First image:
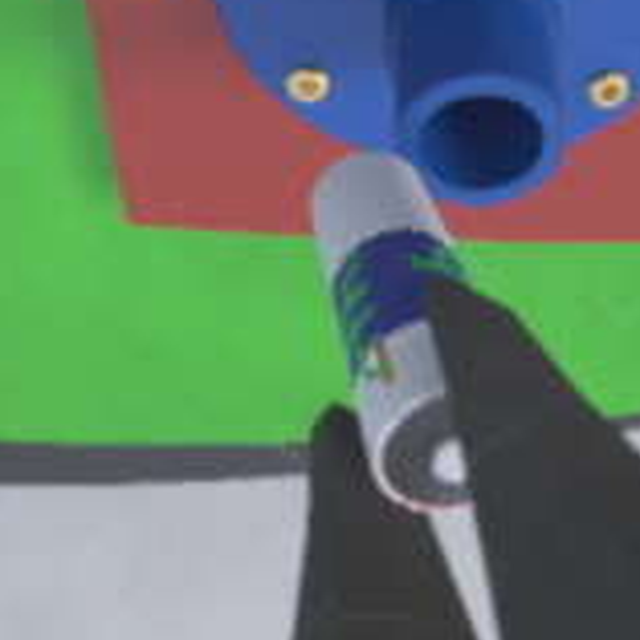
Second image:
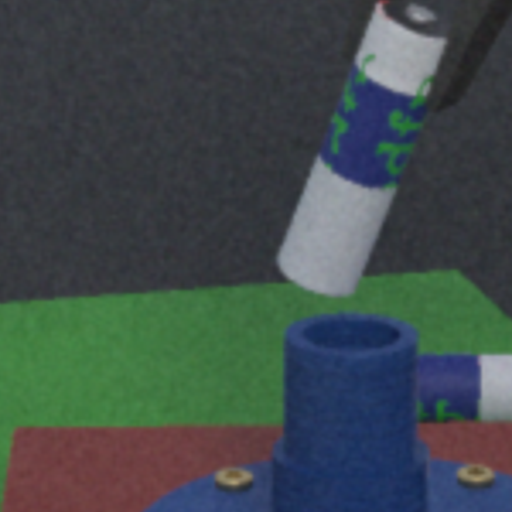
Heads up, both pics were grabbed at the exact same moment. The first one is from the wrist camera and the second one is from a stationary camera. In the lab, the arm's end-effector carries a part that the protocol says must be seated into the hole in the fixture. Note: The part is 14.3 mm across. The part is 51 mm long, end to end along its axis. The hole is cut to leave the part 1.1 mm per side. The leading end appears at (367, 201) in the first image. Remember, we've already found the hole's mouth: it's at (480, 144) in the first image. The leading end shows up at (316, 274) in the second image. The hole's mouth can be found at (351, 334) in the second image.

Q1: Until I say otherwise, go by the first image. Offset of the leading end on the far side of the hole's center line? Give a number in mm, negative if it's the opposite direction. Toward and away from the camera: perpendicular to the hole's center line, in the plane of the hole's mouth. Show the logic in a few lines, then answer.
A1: The first image: leading end at (367, 201), hole at (480, 144)
The second image: leading end at (316, 274), hole at (351, 334)
Let g be the gap along the axis, d the offset away from the first image's camera, and s the offset to the right in the first image
s ≈ -14.4 mm
In the first image it looks 6.1 mm out along the axis: 0.66 g + 0.75 d + 0.06 s = 6.1
In the second image it looks 10.0 mm out along the axis: 0.95 g - 0.04 d - 0.32 s = 10.0
Solving: g = 5.8 mm, d = 4.1 mm
Final answer: 4.1
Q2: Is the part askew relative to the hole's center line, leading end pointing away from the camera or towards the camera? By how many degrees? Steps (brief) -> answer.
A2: If it were straight, the part would be seen about 45° from end-on
It's seen about 27° from end-on
Its back end leans 45 - 27 = 18° towards the camera, so its leading end points away from the camera
Final answer: 18 degrees away
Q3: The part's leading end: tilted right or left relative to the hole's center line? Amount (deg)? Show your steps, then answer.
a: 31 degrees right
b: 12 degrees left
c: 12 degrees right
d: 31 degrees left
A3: Leading end at (367, 201)
50 mm back along its center line: (457, 452)
If it were straight, that would be at (335, 564)
The difference has a component of 118.0 px right
At about 11.33 px/mm, that's 118.0 / 11.33 = 10.4 mm
Its back end leans asin(10.4 / 50) = 12° that way, so its leading end points left
Final answer: b
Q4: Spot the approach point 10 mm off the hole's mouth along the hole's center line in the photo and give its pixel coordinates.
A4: (484, 199)
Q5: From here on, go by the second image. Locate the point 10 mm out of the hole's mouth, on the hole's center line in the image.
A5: (351, 276)
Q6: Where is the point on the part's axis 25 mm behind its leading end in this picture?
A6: (366, 149)
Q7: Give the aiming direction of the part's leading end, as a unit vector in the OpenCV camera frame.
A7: [-0.32, 0.88, 0.35]
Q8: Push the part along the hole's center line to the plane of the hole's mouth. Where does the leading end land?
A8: (316, 307)
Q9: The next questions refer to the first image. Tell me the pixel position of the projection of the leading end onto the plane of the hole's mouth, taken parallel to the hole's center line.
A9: (369, 169)
